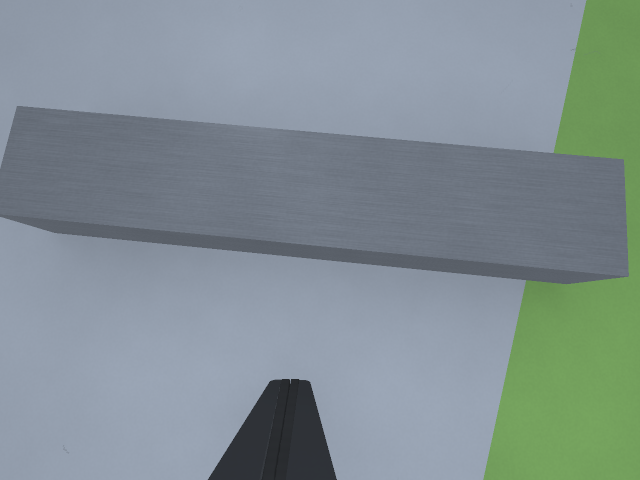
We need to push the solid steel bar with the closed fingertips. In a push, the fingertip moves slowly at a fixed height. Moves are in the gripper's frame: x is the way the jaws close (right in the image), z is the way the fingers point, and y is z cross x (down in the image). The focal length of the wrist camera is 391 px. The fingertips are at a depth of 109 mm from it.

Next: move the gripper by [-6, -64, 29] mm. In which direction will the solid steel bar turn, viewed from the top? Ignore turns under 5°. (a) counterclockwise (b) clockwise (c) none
b

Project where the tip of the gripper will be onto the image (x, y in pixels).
[276, 151]

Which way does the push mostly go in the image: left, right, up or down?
up

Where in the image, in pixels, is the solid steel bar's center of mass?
[307, 200]
